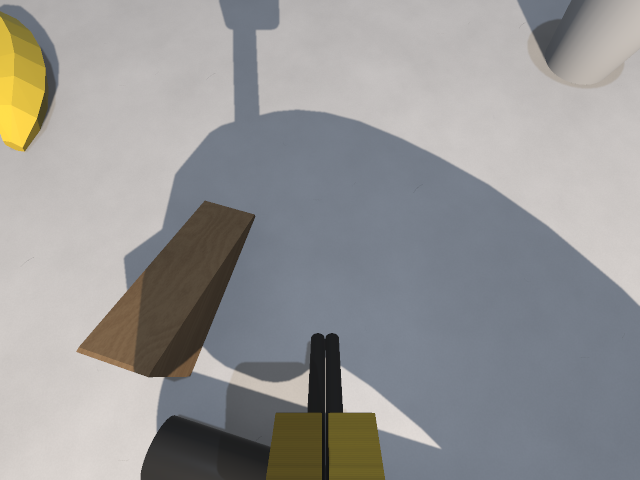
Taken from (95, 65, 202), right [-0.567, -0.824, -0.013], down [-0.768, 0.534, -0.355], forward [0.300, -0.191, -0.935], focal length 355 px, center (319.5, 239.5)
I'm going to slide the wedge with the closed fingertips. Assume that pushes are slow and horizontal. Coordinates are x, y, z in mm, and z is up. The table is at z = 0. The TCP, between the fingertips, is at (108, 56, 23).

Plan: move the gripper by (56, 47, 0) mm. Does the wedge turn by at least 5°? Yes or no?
No

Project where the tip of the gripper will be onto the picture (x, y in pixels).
(187, 300)

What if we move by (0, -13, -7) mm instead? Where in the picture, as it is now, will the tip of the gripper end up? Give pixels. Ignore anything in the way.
(345, 325)
